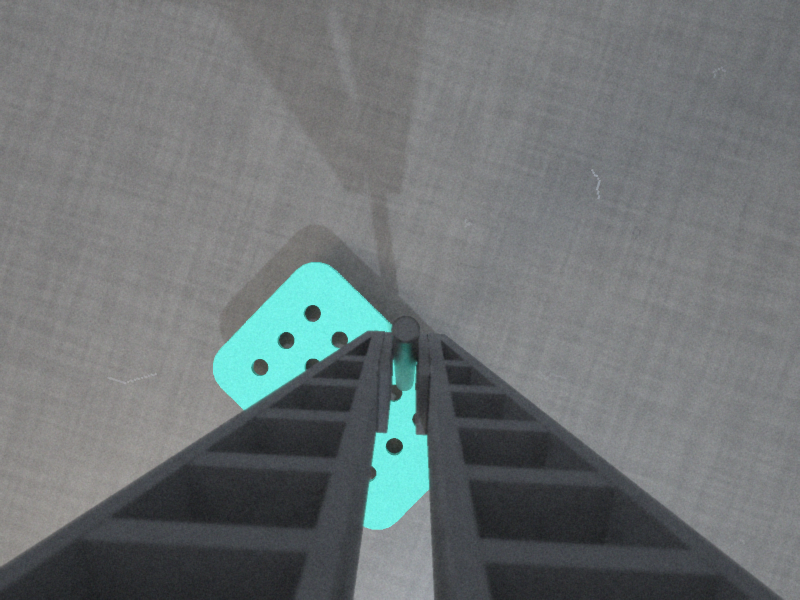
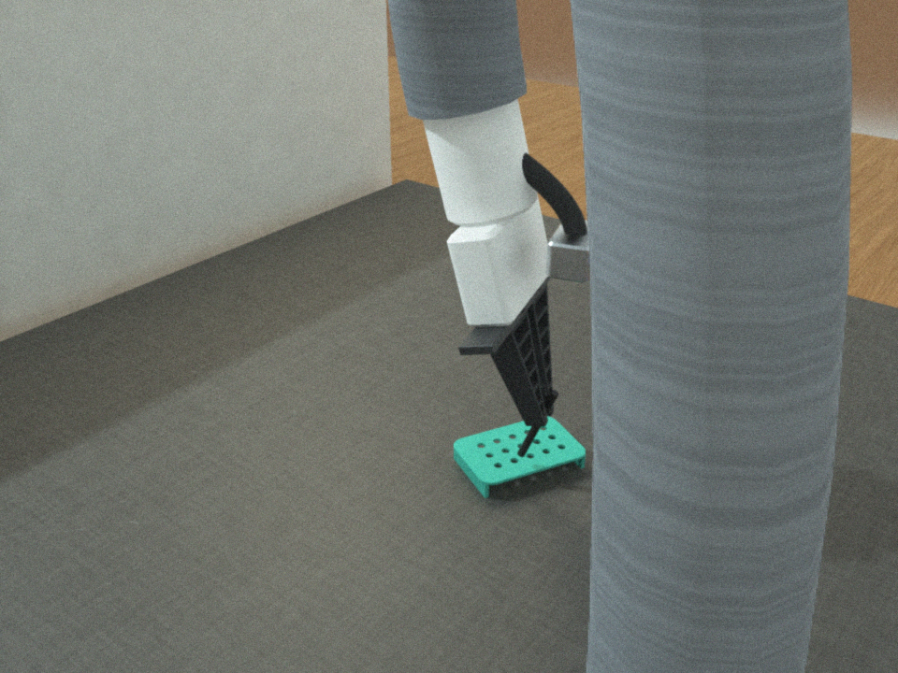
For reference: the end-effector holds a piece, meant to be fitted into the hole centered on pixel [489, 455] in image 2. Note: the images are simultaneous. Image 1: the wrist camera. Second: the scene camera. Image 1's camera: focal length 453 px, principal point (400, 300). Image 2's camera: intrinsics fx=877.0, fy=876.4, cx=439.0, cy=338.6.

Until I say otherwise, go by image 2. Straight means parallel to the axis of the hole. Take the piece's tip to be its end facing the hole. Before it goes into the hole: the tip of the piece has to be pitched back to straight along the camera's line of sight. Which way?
Toward the lens
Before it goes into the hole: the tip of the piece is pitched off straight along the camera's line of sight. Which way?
Away from the lens
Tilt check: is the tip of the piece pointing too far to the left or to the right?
left
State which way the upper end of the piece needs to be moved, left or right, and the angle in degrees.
Left, 20 degrees
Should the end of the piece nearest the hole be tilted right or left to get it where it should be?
right
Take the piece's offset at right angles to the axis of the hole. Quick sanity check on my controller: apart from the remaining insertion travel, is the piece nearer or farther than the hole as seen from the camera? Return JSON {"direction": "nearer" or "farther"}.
{"direction": "nearer"}
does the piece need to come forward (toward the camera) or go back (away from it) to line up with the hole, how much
back, 10.1 mm
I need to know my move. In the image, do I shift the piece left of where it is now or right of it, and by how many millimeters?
Left of it, 22.2 mm
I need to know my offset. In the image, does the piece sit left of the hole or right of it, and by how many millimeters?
Right of it, 22.2 mm
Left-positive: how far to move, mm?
22.2 mm
